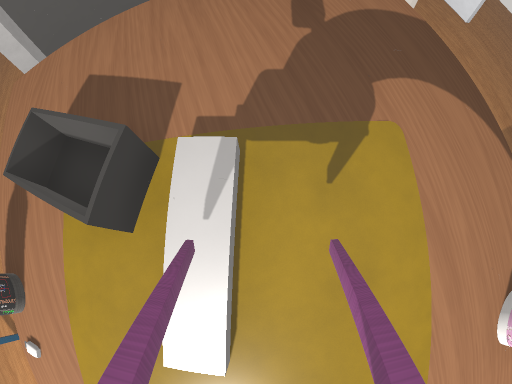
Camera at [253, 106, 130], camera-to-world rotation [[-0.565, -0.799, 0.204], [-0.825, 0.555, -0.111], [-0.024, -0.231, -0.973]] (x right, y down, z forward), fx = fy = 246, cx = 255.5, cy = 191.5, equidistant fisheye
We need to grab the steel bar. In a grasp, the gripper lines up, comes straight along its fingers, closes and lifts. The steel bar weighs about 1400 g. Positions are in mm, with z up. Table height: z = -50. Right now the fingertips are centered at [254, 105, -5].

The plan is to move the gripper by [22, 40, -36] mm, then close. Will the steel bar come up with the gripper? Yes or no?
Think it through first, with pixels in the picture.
Open fingertips: [149, 248] and [251, 252]
Their height above the table: 9 mm
Way in: clear.
The fingers overlap it by 23 mm from their tips.
Width at the pads: 43 mm
Once gripped, the pads press on it head-on.
Weight: about 1400 g
Center of mass: [200, 255]
The pads can hold that.
Answer: Yes

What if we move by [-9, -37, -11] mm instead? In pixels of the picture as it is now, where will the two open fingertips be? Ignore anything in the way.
[257, 223] and [376, 220]

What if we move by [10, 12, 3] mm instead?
[166, 241] and [303, 242]
